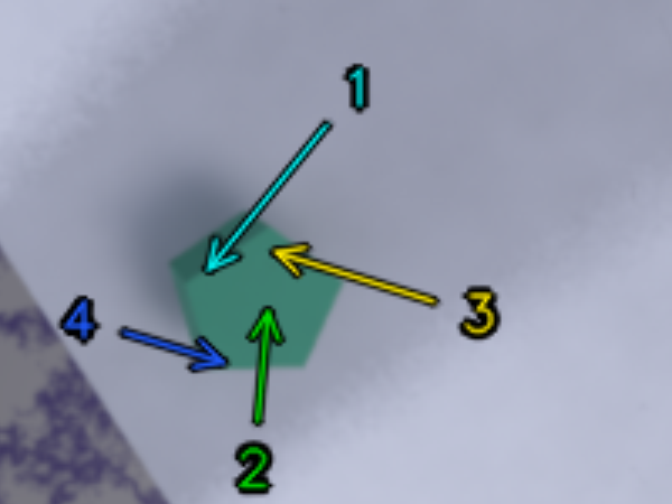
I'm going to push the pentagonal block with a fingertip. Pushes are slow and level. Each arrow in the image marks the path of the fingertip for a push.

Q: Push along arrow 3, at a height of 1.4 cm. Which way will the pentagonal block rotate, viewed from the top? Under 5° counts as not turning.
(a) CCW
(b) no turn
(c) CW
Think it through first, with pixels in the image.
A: The push goes from (433, 301) to (276, 252).
In the image, it goes mostly left.
The center of mass is at (250, 294). Projected to the push's height, it's at (254, 298).
The push's line passes above the center of mass.
Pushing left, above the center of mass, turns it counterclockwise.
Answer: a
